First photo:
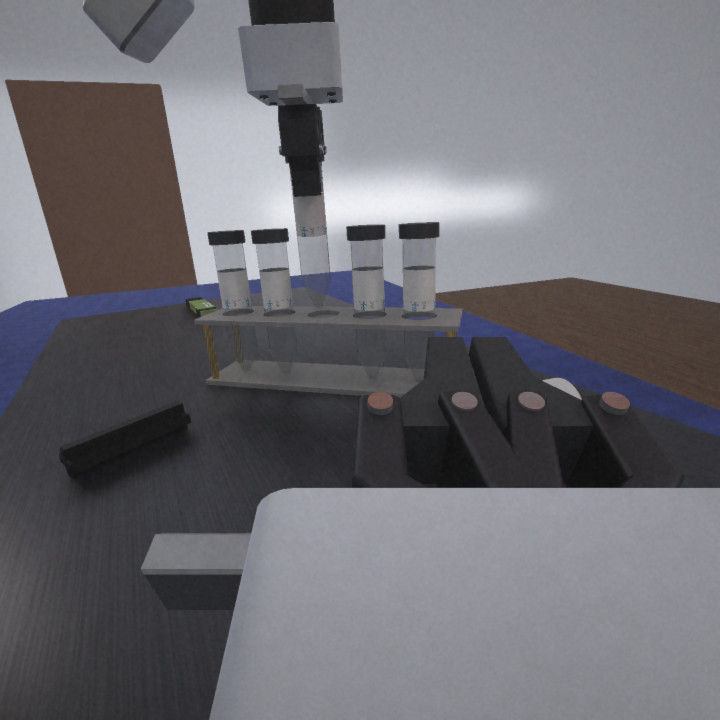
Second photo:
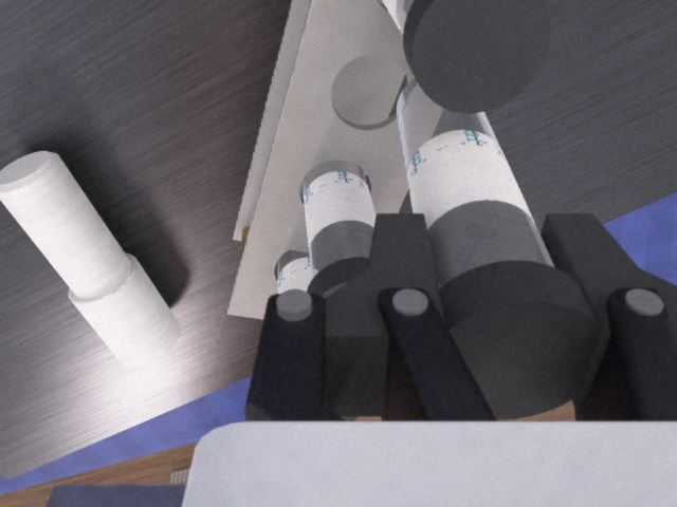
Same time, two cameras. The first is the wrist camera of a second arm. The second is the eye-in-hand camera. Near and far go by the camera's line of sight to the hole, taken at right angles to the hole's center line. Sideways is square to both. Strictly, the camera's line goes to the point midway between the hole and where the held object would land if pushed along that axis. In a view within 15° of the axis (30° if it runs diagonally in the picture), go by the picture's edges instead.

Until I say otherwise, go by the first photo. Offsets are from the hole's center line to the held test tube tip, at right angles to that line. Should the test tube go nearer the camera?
Yes
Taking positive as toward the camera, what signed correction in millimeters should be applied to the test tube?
+16.1 mm
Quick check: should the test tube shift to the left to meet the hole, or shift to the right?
It should shift to the right.
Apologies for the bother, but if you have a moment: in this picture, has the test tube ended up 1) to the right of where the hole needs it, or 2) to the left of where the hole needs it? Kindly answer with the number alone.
2
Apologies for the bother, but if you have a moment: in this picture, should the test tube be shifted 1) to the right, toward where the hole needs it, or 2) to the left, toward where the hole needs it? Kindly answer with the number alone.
1
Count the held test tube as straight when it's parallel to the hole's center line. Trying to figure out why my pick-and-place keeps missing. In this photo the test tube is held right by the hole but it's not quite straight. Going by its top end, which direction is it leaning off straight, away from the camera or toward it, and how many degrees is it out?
Toward the camera, 6°
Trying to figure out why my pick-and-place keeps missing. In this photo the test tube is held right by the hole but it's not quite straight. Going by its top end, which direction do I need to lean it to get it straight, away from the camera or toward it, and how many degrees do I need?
Away from the camera, 6°
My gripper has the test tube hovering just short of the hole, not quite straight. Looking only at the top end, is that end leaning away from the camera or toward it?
Toward the camera.
